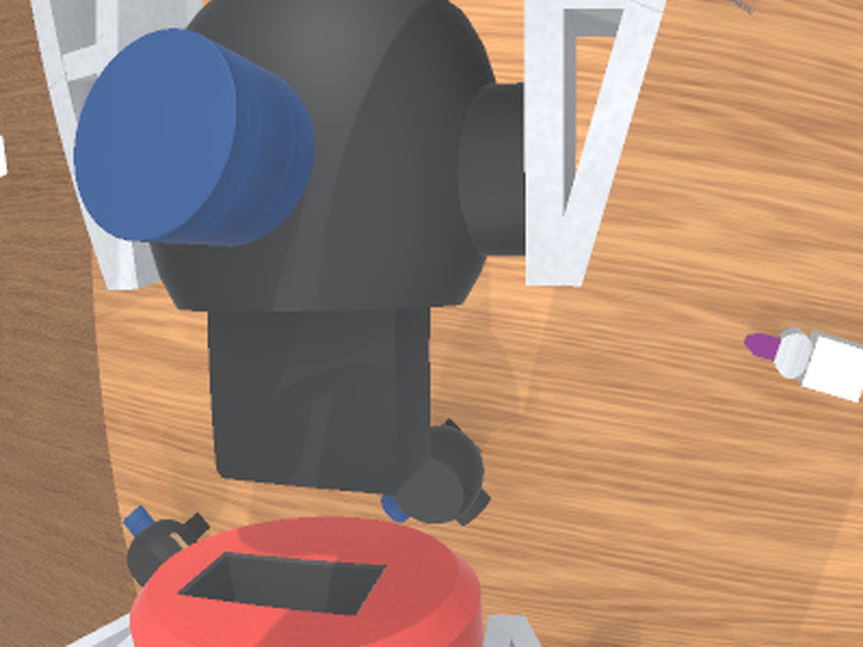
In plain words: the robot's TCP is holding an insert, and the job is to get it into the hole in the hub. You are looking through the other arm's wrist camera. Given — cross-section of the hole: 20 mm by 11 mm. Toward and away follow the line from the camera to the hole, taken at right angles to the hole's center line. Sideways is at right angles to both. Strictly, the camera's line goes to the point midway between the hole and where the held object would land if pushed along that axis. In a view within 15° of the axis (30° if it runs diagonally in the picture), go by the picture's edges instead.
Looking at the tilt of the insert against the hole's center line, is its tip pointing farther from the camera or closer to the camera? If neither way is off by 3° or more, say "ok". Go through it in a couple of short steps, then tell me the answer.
If it were straight, the insert would be seen about 73° from end-on
It's seen about 74° from end-on
Its tail end leans 74 - 73 = 1° farther from the camera, so its tip points closer to the camera
=> ok
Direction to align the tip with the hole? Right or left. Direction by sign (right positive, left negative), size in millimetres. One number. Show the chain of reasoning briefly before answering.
Tip at (324, 472), hole at (282, 580)
Gap along the axis ≈ 12.0 mm
Pushed straight in, it lands at (336, 579)
Its miss has a component of 53.7 px right
Scale that way ≈ 9.13 px/mm
Offset = 53.7 / 9.13 = 5.9 mm
=> -5.9
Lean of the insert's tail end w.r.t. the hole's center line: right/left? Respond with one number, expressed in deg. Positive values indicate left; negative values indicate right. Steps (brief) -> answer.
Tip at (324, 472)
30 mm back along its center line: (321, 171)
If it were straight, that would be at (313, 170)
The difference has a component of 8.5 px right
At about 10.12 px/mm, that's 8.5 / 10.12 = 0.8 mm
Its tail end leans asin(0.8 / 30) = 2° that way, so its tip points left
=> -2
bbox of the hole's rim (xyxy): [180, 553, 383, 613]
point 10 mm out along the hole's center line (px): (270, 493)
